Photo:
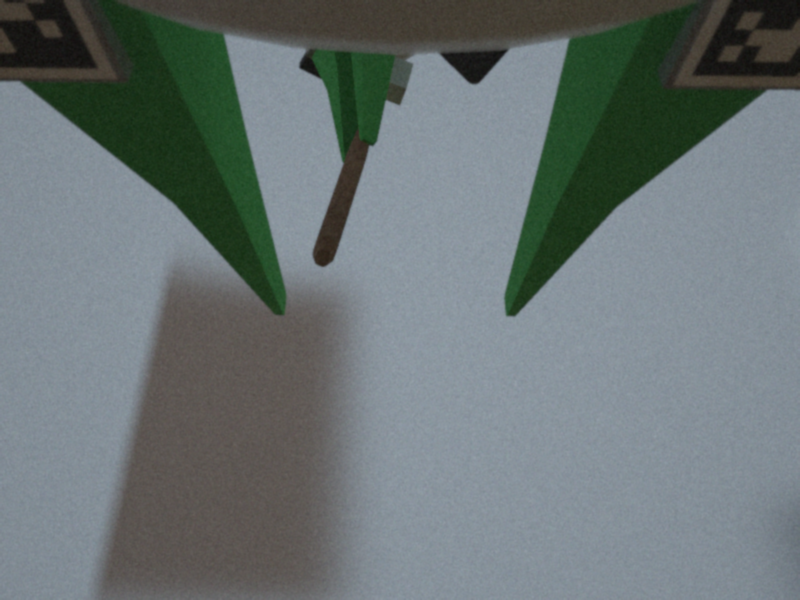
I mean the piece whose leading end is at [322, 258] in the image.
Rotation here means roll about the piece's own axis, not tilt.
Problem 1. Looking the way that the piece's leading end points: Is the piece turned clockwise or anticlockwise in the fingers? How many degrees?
15° clockwise
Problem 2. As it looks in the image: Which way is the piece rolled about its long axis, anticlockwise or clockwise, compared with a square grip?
Anticlockwise
